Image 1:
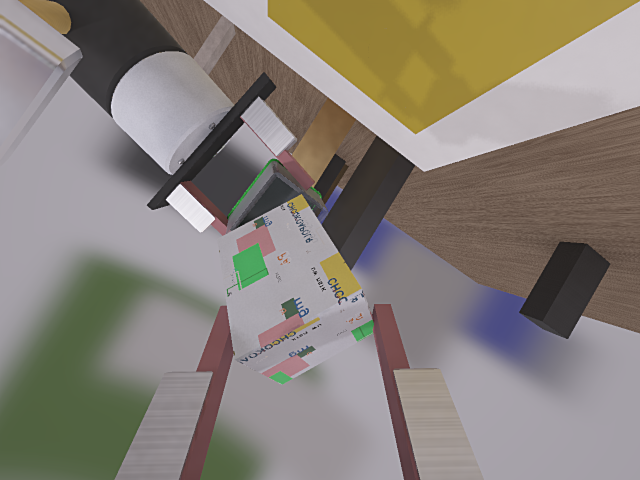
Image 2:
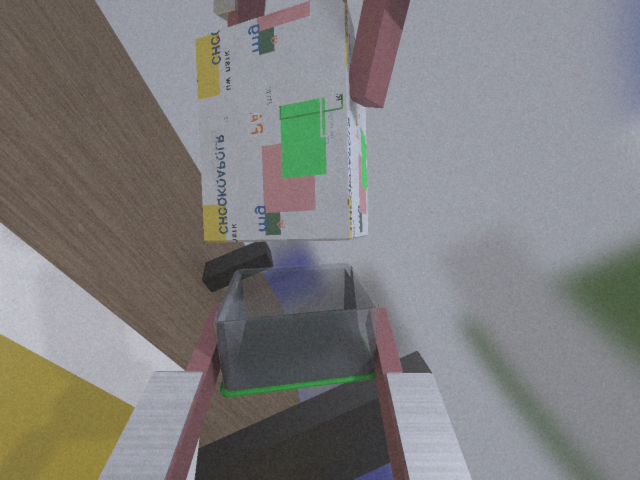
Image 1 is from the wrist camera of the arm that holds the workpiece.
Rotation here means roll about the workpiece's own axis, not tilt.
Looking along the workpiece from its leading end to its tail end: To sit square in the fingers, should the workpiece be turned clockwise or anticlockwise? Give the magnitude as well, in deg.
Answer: anticlockwise, 19°
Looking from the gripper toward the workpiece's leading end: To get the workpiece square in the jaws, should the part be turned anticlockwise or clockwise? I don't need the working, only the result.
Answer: clockwise
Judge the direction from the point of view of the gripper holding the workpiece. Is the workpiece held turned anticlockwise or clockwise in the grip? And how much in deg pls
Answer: anticlockwise, 19°
